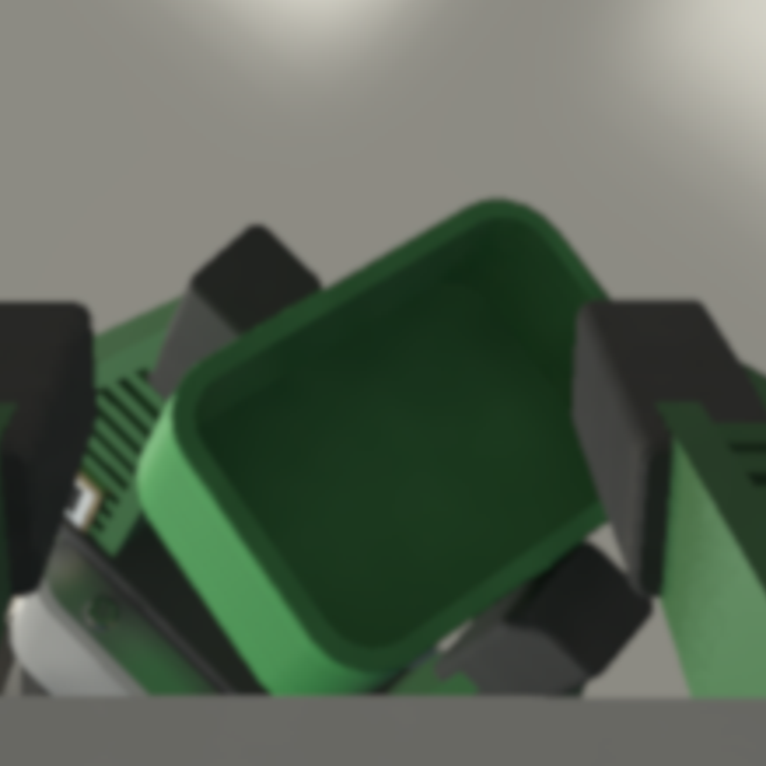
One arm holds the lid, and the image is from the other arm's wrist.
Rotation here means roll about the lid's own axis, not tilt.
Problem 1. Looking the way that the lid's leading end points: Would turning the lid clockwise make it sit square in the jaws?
yes
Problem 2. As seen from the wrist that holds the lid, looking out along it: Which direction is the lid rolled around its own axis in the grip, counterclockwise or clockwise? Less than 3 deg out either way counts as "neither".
counterclockwise
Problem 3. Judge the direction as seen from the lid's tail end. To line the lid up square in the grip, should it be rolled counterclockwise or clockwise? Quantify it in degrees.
clockwise, 11 deg
